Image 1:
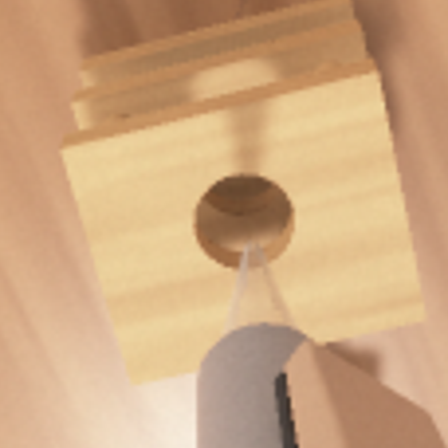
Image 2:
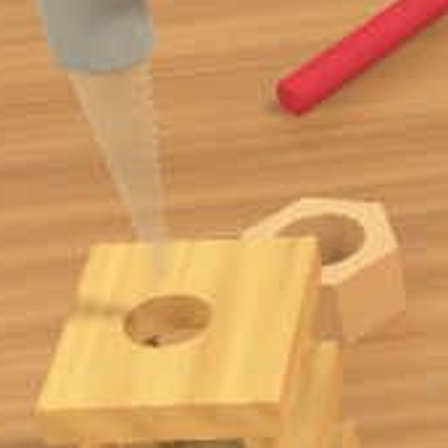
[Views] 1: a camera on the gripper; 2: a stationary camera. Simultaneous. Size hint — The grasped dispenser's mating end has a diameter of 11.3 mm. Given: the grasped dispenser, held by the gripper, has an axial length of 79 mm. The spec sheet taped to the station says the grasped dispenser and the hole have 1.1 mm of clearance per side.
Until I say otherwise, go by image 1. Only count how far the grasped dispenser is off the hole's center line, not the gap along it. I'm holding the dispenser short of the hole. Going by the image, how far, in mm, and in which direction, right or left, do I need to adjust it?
0.8 mm, left
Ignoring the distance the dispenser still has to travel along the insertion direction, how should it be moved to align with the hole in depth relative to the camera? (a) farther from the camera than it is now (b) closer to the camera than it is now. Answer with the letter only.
b
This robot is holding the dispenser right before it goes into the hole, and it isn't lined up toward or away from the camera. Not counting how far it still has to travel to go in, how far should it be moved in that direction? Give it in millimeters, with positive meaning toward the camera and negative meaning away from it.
+0.7 mm
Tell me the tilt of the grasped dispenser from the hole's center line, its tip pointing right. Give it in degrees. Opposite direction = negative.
0
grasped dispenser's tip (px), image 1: x=252, y=249
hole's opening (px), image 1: x=244, y=222
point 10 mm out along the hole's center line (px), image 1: x=246, y=250
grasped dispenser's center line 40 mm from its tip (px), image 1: x=265, y=392
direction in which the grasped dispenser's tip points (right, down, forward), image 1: [0.02, -0.47, 0.88]
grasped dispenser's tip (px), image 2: x=162, y=273
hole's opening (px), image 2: x=167, y=320
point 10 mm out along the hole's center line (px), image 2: x=153, y=265
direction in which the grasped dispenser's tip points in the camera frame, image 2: [0.05, 0.73, 0.68]
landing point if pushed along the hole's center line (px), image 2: x=173, y=317
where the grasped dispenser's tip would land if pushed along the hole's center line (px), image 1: x=250, y=226
